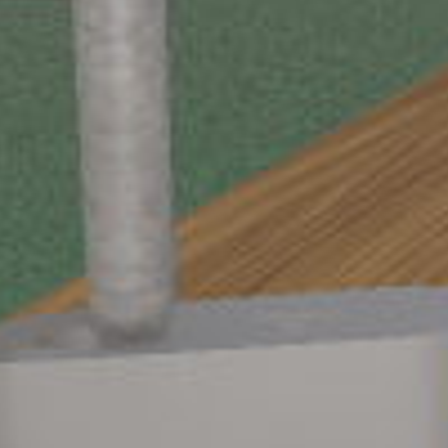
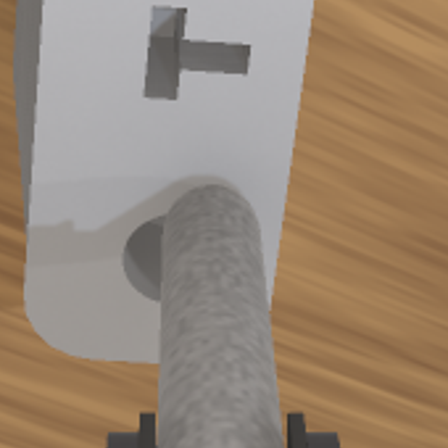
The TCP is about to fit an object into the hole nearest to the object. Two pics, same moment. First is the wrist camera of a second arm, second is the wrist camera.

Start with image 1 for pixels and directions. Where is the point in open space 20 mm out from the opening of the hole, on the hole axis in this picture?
[66, 195]
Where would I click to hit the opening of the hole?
[83, 337]
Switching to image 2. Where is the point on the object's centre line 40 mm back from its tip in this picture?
[219, 417]
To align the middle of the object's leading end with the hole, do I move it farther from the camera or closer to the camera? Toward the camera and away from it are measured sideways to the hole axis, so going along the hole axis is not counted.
Farther
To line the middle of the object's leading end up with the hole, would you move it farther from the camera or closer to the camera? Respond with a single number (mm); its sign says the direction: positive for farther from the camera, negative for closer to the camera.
7
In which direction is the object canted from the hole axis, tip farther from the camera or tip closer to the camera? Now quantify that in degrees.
Farther, 3.6°
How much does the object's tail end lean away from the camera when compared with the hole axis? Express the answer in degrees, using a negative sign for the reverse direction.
-3.6
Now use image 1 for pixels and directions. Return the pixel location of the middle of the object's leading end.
[133, 338]
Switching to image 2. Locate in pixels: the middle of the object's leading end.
[210, 210]
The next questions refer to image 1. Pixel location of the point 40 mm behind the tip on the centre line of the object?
[120, 37]
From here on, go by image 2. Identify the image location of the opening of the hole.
[175, 259]
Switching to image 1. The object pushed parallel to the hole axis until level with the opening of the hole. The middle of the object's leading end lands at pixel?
[133, 339]
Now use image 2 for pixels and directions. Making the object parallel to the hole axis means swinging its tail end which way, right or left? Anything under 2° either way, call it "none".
none
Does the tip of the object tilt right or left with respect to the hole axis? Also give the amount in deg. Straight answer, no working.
Right, 1.5°
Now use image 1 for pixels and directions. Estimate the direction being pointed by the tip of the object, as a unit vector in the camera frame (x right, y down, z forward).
[0.05, 0.95, 0.30]
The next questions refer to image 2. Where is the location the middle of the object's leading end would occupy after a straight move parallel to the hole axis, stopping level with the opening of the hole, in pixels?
[210, 209]
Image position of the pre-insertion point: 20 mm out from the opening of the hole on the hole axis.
[180, 363]
